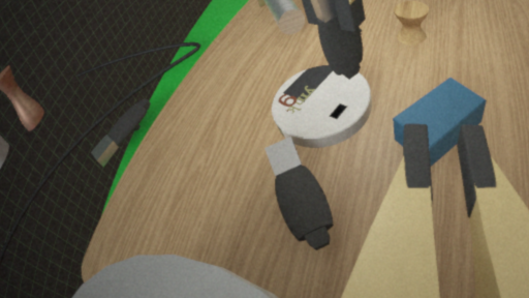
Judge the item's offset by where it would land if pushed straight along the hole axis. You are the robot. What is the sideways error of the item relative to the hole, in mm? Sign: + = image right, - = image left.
+11 mm
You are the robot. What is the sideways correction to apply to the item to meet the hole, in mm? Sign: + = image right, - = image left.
-11 mm
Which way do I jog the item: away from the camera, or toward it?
toward
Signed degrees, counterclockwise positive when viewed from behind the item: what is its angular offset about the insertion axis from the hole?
-19.7
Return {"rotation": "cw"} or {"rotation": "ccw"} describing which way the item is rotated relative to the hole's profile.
{"rotation": "cw"}
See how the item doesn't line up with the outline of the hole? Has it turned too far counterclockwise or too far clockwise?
clockwise
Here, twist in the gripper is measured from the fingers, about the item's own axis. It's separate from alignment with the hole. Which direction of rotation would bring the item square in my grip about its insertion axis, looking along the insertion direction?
Counterclockwise
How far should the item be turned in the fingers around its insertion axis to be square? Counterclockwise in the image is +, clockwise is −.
23.2°
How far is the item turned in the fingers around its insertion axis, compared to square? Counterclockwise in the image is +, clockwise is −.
-23.2°
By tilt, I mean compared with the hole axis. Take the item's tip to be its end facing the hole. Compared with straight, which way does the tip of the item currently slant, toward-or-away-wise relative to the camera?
Away from the camera
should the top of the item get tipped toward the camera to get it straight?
no
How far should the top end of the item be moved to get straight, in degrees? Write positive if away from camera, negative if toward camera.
+2.3°
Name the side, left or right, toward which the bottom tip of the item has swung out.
right
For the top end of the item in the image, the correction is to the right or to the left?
right
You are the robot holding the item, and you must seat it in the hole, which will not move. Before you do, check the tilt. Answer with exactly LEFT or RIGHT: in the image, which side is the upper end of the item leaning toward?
LEFT
